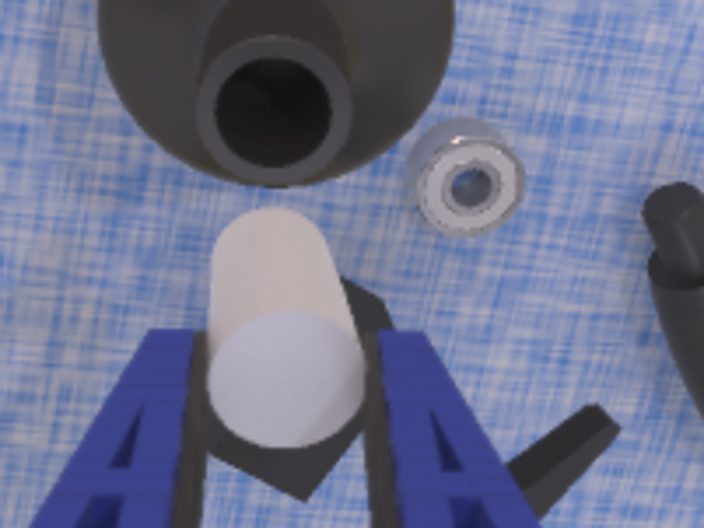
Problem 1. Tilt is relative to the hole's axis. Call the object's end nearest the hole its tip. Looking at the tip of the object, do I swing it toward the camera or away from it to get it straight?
Away

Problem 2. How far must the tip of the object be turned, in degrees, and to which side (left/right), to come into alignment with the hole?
5 degrees, right

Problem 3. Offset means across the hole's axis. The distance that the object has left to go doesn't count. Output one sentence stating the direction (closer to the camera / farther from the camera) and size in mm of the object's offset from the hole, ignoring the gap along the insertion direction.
The object is 4.7 mm farther from the camera.

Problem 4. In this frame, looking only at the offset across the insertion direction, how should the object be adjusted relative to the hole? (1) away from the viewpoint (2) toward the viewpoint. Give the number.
2
